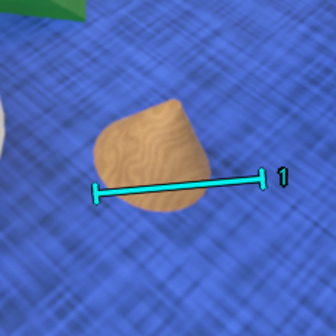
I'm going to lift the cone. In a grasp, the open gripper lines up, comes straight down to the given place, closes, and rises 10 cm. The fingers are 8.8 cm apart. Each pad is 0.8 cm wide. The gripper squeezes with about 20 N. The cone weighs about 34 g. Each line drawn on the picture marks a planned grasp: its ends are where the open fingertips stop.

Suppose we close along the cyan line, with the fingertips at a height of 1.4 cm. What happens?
A finger catches its edge, and pushes it aside.
